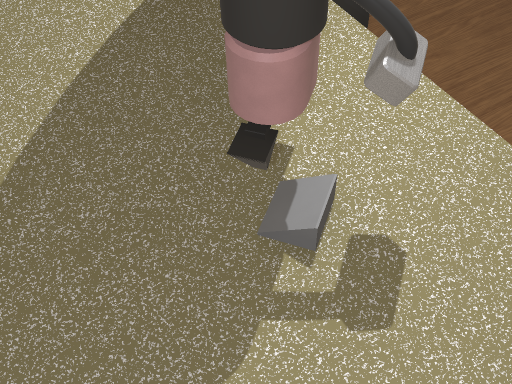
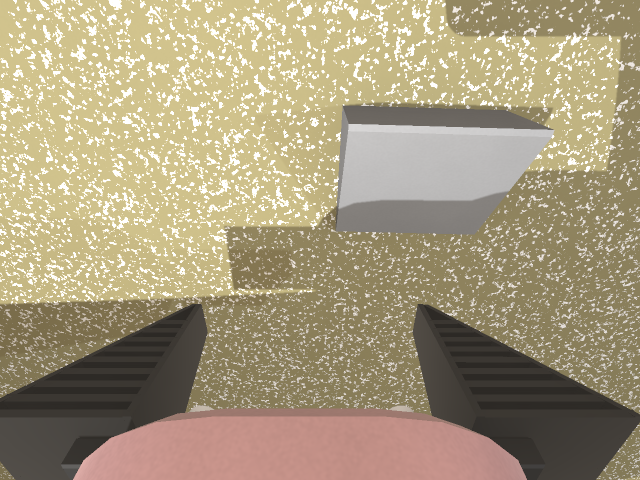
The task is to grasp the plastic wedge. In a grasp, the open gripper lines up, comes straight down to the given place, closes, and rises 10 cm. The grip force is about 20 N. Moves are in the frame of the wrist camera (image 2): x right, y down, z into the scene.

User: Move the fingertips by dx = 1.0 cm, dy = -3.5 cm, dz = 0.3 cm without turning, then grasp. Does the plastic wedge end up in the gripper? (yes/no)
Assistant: no

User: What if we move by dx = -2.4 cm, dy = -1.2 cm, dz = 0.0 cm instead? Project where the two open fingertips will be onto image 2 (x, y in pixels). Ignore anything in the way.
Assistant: [131, 281] and [342, 281]
